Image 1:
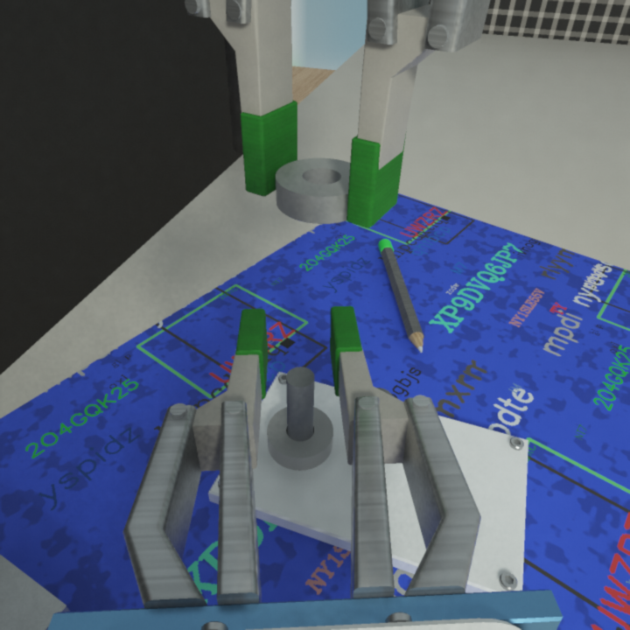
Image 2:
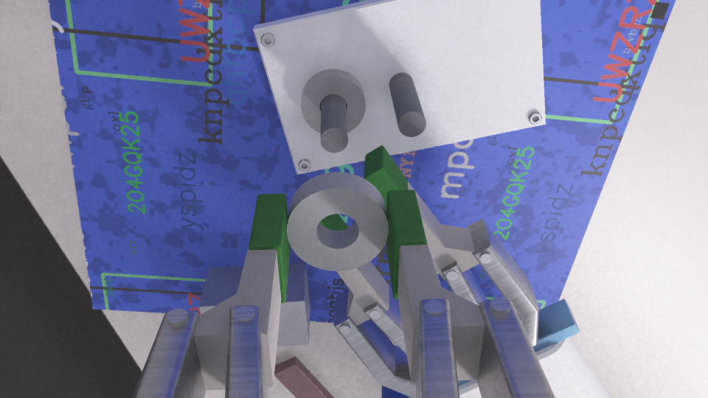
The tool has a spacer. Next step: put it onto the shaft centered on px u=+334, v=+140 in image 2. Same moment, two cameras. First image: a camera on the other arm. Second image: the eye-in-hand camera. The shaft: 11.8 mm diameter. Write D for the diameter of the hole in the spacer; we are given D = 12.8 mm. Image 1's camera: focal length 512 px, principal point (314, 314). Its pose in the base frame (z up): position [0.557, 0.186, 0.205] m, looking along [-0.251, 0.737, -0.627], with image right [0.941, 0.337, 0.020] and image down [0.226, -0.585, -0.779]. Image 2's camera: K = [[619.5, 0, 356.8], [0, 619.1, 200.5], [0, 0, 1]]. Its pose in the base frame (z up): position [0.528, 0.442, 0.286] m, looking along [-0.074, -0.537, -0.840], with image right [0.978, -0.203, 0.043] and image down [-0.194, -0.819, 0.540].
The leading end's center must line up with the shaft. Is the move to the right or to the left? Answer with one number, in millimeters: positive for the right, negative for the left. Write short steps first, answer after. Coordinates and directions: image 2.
Leading end at (337, 213), shaft at (334, 140)
Gap along the axis ≈ 73.6 mm
Pushed straight on, it lands at (334, 113)
Its miss has a component of 0.8 px to the right
Scale that way ≈ 2.4 px/mm
Offset = 0.8 / 2.4 = 0.3 mm
Answer: -0.3
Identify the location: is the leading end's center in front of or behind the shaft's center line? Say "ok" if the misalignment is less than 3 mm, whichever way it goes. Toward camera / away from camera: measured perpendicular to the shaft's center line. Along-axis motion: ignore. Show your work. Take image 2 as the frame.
Image 2: leading end at (337, 213), shaft at (334, 140)
Image 1: leading end at (321, 202), shaft at (300, 376)
Let g be the gap along the axis, d the offset away from image 2's camera, and s the offset to the right in image 2
s ≈ 0.3 mm
In image 2 it looks 22.7 mm out along the axis: 0.46 g + 0.89 d = 22.7
In image 1 it looks 58.6 mm out along the axis: 0.7 g - 0.61 d - 0.38 s = 58.6
Solving: g = 73.2 mm, d = -12.3 mm
Answer: In front
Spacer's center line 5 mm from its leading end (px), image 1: (321, 188)
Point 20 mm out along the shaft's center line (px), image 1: (300, 340)
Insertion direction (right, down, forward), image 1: [-0.02, 0.78, 0.63]
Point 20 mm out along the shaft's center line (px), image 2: (334, 163)
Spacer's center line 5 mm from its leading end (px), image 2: (337, 222)
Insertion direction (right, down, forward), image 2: [-0.04, -0.54, 0.84]
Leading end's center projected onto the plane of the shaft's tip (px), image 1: (316, 359)
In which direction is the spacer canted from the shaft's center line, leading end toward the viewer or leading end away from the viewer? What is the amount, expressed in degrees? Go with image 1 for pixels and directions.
0°
